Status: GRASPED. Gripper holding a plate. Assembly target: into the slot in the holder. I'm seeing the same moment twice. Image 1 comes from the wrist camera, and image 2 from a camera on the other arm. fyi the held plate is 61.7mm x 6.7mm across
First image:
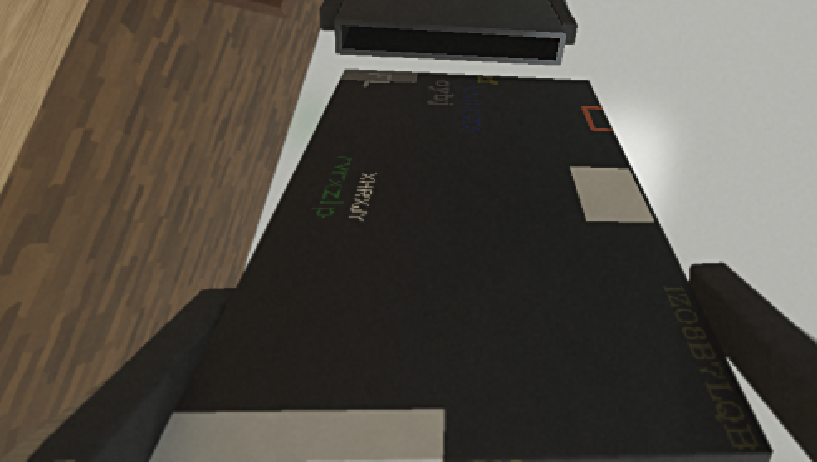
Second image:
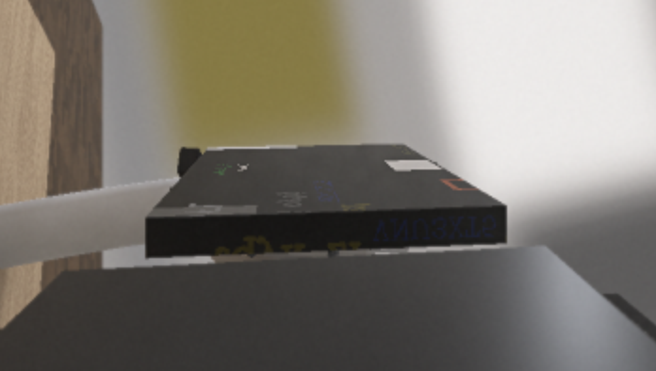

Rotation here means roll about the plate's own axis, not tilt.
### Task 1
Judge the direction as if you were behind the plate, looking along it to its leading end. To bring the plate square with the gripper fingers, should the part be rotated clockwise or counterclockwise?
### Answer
counterclockwise

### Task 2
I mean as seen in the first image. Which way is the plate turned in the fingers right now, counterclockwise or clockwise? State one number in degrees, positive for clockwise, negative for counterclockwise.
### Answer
+4
